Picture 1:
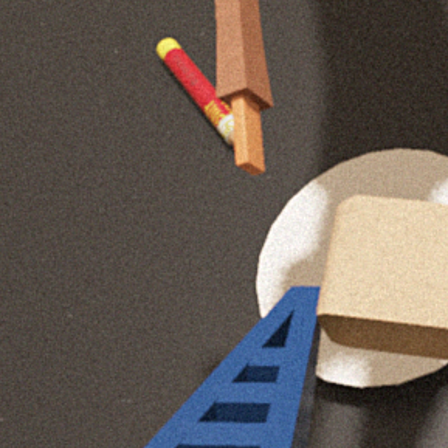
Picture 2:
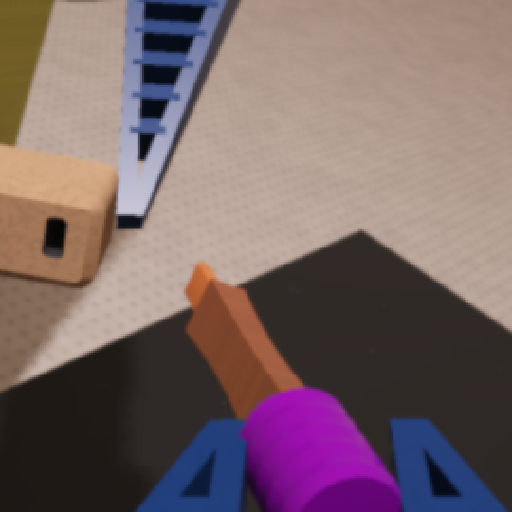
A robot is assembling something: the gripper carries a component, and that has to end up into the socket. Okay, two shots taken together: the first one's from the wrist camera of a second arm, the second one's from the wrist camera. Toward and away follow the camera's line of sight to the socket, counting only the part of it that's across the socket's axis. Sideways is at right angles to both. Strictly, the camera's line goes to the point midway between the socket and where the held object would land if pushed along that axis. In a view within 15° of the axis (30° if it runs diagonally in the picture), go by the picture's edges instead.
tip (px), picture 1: (250, 168)
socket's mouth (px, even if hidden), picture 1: (391, 213)
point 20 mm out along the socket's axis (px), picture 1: (409, 102)
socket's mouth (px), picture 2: (54, 237)
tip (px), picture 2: (196, 278)
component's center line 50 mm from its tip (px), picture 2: (290, 436)
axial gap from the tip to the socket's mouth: 6 mm
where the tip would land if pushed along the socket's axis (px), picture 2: (199, 265)
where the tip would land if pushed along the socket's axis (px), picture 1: (242, 200)
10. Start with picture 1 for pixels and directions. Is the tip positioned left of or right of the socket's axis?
left
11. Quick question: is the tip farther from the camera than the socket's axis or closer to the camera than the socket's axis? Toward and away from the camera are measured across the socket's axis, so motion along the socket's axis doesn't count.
farther
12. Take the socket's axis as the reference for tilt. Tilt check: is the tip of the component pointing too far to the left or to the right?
right
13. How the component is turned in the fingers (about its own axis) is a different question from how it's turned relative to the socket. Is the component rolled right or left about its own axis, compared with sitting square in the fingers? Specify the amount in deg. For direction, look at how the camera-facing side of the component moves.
left, 28 degrees
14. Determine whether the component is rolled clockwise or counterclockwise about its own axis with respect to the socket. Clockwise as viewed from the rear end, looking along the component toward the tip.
clockwise
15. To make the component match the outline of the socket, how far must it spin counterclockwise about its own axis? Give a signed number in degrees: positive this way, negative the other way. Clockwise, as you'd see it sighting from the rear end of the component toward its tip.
16
